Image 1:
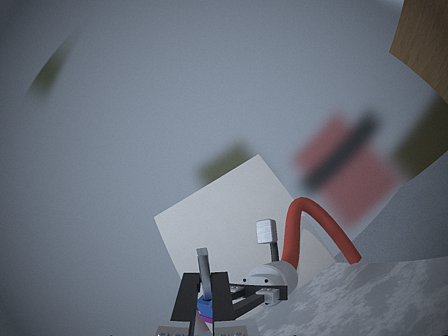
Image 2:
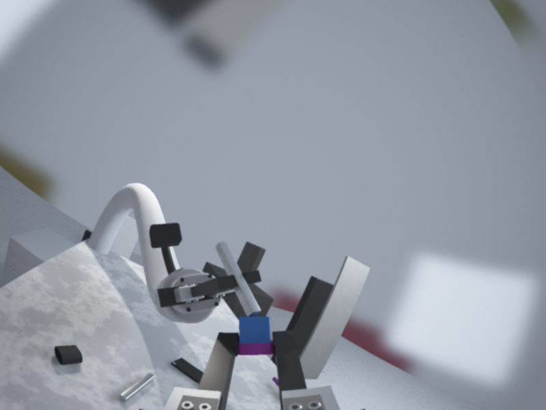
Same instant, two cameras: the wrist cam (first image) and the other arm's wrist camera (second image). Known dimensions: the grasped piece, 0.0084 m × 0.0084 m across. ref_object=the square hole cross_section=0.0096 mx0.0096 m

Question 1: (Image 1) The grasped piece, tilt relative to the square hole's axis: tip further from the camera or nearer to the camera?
Further

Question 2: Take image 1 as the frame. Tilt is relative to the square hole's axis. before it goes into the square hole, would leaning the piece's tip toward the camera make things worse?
no

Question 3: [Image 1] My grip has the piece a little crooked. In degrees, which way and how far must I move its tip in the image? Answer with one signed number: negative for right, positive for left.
-7°

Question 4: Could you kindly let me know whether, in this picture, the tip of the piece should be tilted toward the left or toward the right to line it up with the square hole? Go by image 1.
The tip should be tilted toward the right.

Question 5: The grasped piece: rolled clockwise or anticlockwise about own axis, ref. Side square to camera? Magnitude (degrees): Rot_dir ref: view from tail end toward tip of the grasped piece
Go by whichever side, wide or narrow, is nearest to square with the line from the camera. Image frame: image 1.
Unclear from this view: somewhere between 26 degrees clockwise and 25 degrees anticlockwise. A closer look or another angle would help.

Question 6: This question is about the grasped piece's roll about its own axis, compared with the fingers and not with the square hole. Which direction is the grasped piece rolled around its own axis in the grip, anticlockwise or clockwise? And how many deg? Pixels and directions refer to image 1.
Hard to tell from this view: somewhere between 2 degrees anticlockwise and 30 degrees anticlockwise. A closer look or another angle would help.
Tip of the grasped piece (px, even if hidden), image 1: [208, 296]
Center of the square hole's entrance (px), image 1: [208, 297]
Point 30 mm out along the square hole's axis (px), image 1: [198, 274]
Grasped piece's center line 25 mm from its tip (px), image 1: [206, 282]
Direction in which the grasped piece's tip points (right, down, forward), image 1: [0.01, 0.93, 0.36]
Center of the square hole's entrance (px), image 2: [254, 317]
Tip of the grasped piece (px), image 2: [254, 314]
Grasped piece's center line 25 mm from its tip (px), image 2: [240, 286]
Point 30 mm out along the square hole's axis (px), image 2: [253, 277]
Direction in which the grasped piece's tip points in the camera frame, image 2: [0.47, 0.68, -0.57]
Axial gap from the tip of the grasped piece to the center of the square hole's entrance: 2.2 mm
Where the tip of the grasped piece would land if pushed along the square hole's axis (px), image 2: [254, 317]
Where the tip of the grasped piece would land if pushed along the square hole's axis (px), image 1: [208, 297]
